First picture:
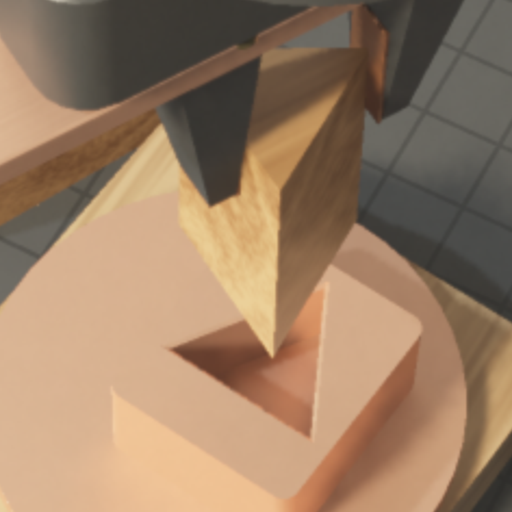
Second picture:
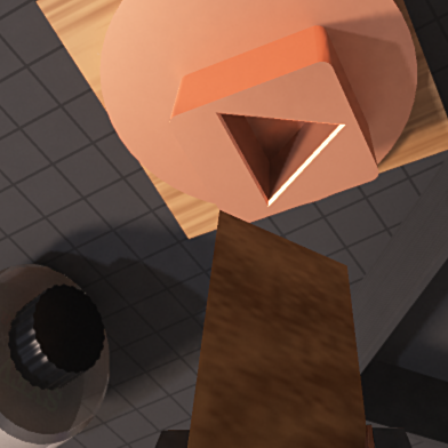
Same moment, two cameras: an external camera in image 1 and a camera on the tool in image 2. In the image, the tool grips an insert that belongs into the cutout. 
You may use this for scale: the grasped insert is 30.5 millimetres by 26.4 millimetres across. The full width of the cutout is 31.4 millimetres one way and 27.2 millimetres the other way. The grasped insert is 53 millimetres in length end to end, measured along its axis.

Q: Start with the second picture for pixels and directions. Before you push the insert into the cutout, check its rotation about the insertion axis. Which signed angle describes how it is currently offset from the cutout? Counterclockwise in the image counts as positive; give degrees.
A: -23°

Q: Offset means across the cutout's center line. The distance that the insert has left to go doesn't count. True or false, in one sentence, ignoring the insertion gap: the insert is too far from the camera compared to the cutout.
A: True, it is too far from the camera.

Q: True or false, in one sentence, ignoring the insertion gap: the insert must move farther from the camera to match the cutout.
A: False, it must not move farther from the camera.

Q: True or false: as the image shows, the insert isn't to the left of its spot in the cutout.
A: False

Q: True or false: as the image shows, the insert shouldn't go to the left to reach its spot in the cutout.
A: True

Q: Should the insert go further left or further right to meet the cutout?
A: right
